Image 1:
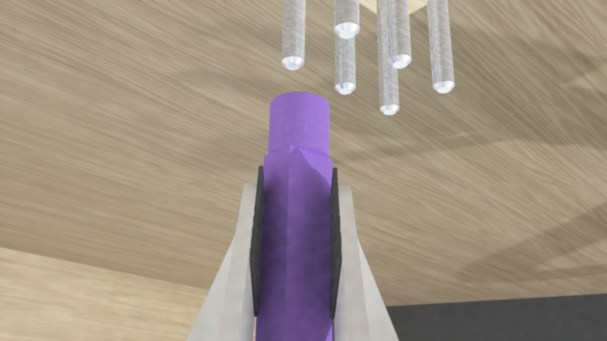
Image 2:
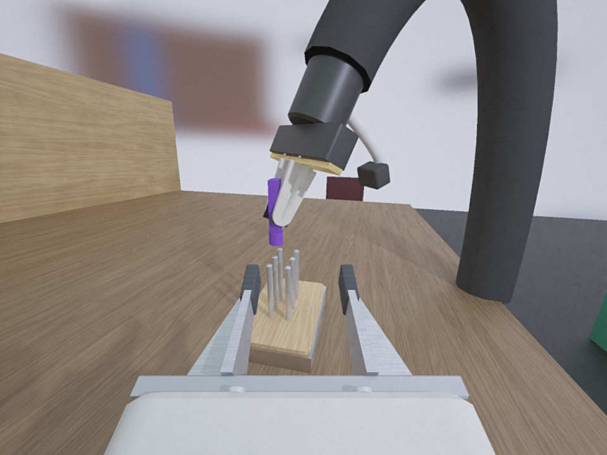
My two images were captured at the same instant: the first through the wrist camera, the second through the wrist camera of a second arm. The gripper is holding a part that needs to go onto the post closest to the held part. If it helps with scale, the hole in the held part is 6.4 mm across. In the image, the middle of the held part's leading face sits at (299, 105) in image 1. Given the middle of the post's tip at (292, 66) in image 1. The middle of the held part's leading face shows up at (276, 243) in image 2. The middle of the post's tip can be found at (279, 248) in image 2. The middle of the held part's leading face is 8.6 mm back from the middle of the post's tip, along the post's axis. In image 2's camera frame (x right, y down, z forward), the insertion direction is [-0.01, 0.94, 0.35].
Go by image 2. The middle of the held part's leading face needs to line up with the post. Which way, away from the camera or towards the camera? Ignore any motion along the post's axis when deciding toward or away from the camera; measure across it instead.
Away
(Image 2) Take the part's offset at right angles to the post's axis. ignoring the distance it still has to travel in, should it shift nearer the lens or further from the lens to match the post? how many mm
further from the lens, 4.0 mm
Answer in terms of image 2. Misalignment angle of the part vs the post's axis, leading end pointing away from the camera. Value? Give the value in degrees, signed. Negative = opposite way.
0
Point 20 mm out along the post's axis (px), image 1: (290, 136)
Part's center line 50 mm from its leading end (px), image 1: (294, 296)
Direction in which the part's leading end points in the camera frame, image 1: [0.02, -0.94, 0.33]
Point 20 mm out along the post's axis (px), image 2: (279, 232)
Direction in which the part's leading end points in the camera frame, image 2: [-0.01, 0.94, 0.35]
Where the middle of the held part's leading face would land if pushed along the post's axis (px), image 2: (276, 250)
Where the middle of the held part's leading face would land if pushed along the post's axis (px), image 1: (300, 76)
